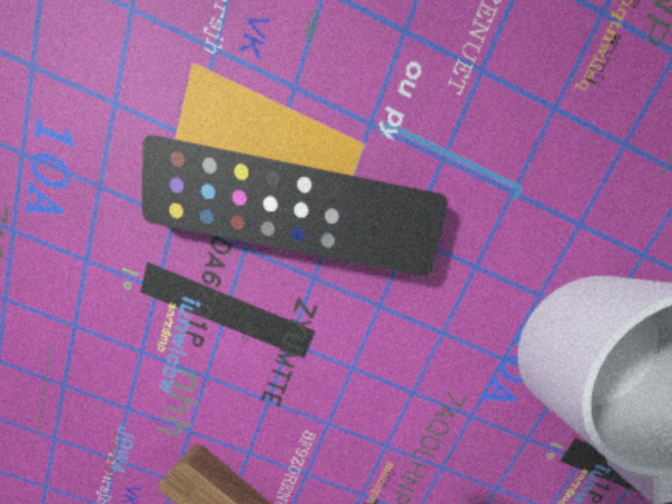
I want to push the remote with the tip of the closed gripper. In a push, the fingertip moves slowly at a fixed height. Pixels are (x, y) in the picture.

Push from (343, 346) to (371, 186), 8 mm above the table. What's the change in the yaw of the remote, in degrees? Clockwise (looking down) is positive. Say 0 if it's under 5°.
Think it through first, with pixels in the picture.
In the picture, it goes mostly up.
The center of mass is at (296, 210).
The push's line passes right of the center of mass.
Pushing up, right of the center of mass, turns it counterclockwise.
Answer: -28
